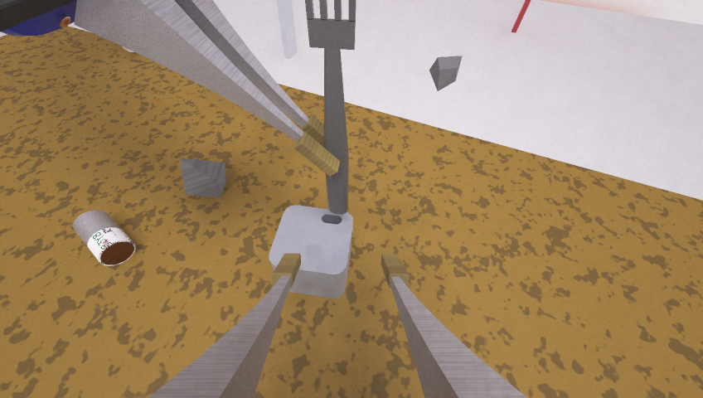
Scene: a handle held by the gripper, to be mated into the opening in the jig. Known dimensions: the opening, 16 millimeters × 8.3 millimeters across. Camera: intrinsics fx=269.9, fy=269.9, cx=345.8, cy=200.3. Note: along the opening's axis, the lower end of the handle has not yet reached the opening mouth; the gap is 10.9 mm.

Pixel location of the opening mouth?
(331,219)
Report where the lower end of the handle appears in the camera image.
(338,212)
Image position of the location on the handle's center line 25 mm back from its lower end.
(337,190)
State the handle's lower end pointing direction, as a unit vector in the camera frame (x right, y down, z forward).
[0.00, 0.61, 0.79]
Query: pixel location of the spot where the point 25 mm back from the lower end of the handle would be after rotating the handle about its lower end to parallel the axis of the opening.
(338,190)
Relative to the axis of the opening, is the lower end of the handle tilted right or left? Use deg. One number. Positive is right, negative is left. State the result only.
1.4
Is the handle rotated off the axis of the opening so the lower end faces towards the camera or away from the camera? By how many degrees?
0.5 degrees away
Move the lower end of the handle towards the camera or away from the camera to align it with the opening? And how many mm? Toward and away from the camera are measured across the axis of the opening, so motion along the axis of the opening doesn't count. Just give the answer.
1 mm away
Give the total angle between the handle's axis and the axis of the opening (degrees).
1.5
